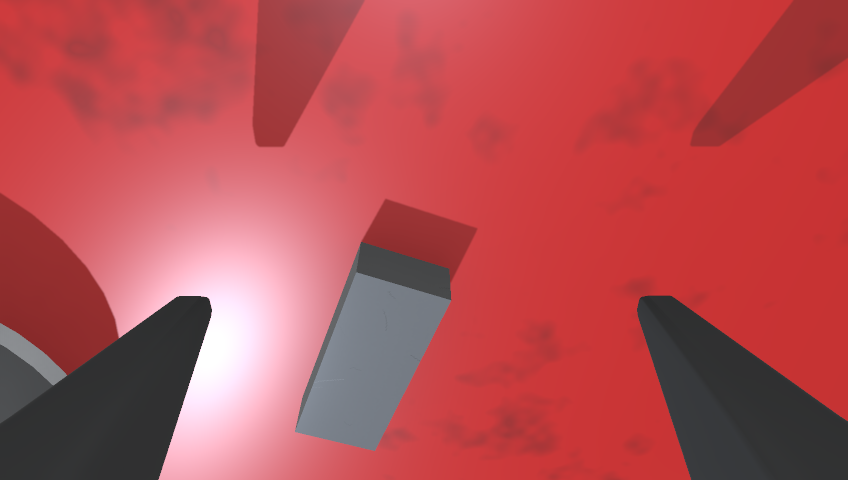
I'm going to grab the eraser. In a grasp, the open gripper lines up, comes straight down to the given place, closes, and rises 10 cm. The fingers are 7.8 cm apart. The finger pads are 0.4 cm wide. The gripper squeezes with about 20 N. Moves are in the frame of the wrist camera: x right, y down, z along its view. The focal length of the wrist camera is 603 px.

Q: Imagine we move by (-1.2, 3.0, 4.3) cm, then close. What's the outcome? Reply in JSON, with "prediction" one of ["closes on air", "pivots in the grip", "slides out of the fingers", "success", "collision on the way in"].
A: {"prediction": "success"}

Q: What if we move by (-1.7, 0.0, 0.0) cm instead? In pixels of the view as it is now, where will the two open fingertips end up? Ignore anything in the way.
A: (116, 304) and (544, 304)
